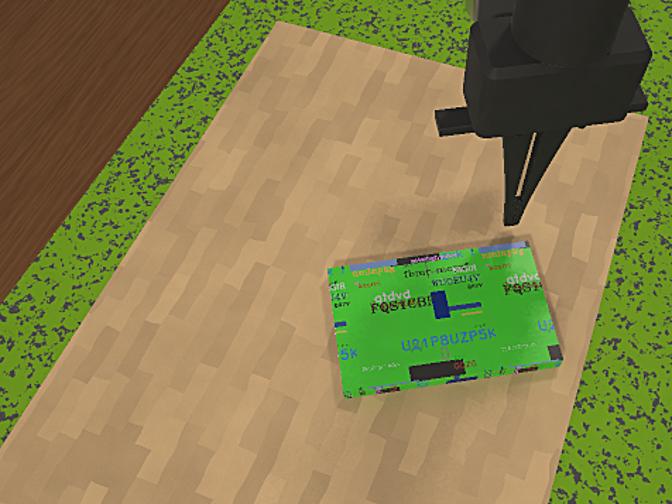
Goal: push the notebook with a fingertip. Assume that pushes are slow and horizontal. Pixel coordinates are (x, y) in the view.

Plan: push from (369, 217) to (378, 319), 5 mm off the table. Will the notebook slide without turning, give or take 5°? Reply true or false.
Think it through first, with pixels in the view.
In the view, it goes mostly down.
The center of mass is at (440, 316).
The push's line passes left of the center of mass.
Pushing down, left of the center of mass, turns it counterclockwise.
Answer: false
